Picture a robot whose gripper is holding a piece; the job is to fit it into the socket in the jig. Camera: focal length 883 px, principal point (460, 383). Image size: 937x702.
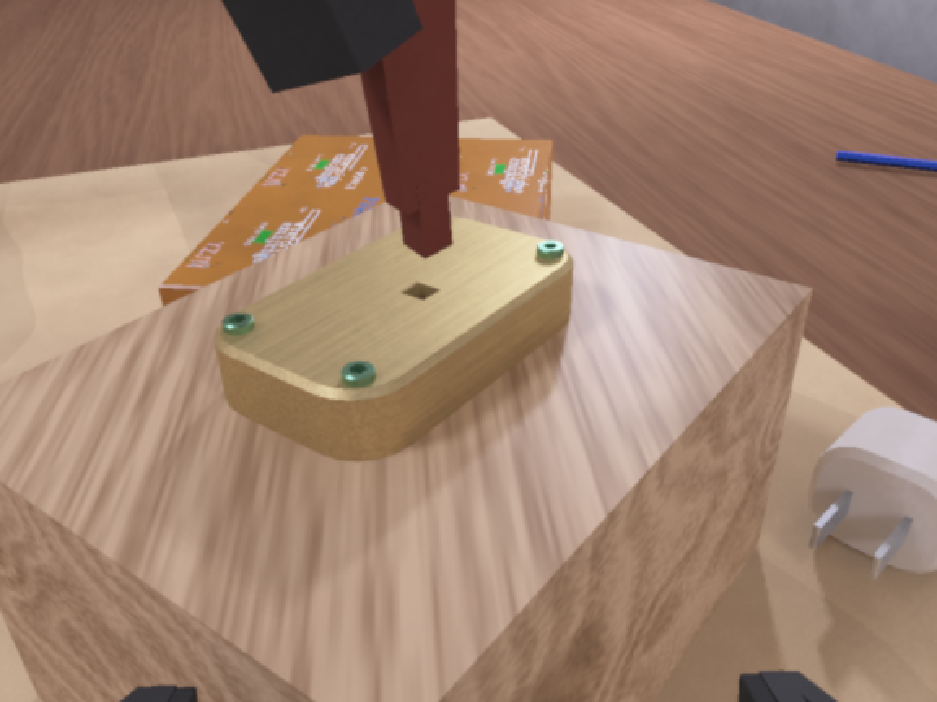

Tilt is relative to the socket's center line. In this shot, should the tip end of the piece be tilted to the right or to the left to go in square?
It should be tilted to the left.
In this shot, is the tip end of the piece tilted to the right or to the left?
It's tilted to the right.
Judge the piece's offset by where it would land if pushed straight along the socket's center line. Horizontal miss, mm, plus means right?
1.3 mm
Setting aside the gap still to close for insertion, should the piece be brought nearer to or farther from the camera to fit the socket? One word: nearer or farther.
farther
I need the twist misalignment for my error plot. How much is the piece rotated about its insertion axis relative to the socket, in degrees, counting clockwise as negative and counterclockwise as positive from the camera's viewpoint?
-13.8°
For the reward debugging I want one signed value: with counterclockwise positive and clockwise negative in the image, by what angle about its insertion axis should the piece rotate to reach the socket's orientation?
13.8°
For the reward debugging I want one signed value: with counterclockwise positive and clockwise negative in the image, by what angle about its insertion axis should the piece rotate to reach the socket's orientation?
13.8°
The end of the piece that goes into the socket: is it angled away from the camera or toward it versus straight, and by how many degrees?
Away from the camera, 10.4°
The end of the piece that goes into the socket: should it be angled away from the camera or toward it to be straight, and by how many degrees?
Toward the camera, 10.4°
